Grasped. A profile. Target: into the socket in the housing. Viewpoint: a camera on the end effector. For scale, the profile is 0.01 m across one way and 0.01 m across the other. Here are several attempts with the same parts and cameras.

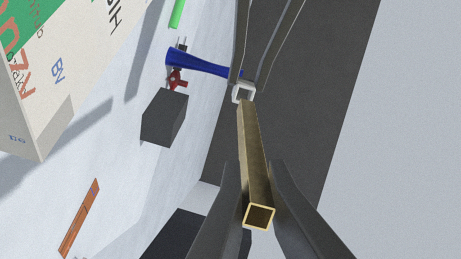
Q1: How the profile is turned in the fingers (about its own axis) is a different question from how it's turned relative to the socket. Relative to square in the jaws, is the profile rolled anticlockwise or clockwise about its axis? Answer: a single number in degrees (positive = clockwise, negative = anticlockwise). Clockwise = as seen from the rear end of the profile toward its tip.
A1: 18
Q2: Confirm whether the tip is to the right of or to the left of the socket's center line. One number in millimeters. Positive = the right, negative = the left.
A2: 0
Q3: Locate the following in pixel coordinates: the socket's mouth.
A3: (243, 95)

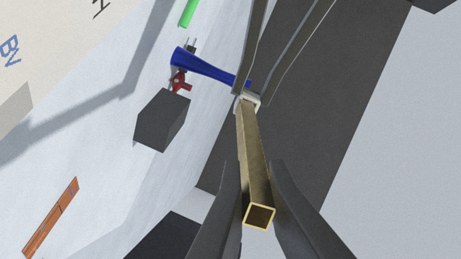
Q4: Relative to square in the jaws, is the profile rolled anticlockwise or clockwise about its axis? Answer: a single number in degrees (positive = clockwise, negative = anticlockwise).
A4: 19
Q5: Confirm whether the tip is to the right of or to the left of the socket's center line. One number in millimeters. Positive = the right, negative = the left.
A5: -2
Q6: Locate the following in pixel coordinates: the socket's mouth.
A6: (246, 108)

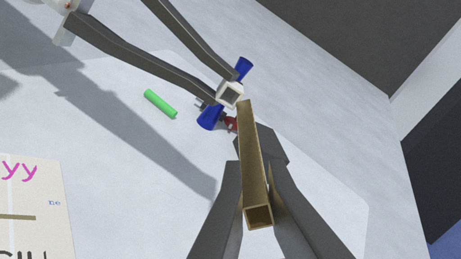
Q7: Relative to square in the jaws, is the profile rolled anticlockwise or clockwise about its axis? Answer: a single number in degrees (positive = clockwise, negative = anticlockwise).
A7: -13
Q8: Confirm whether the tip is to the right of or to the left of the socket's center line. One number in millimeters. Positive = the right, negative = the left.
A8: 9
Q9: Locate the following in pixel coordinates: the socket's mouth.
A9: (229, 96)

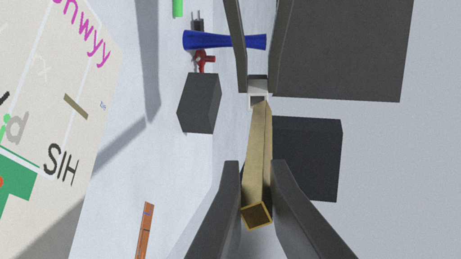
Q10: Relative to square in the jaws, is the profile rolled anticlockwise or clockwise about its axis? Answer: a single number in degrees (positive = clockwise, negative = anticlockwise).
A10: -24
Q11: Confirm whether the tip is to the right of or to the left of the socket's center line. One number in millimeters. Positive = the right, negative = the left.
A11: 4
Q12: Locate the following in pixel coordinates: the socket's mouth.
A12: (257, 102)

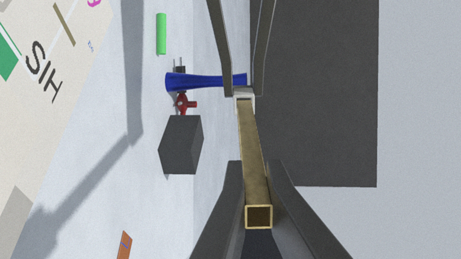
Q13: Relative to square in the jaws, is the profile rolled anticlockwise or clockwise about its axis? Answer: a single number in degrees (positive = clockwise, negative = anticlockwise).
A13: 0
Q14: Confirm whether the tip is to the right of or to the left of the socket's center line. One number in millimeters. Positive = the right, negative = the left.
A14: 0
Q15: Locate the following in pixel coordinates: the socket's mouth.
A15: (243, 105)

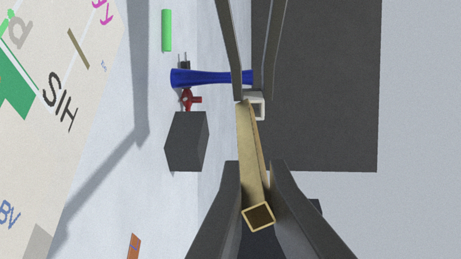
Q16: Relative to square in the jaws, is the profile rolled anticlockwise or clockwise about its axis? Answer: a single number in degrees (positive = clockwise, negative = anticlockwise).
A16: -25
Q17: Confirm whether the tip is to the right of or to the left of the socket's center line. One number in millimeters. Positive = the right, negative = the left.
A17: -6
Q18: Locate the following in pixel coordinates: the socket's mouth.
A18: (253, 110)

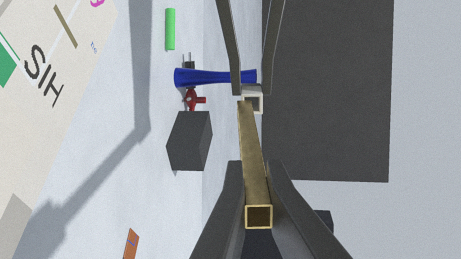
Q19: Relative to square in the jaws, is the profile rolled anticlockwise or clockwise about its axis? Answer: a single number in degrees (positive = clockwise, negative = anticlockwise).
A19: 0
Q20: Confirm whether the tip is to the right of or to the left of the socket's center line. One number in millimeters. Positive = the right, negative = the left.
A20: -5
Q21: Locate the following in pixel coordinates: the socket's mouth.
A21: (251, 104)

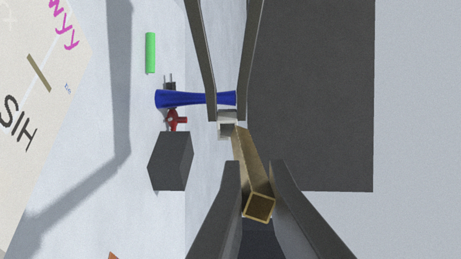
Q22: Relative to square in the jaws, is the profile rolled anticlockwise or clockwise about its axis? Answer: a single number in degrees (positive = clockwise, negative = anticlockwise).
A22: 21
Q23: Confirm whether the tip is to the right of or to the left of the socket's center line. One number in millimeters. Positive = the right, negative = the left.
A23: 8
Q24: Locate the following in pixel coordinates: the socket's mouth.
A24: (227, 130)
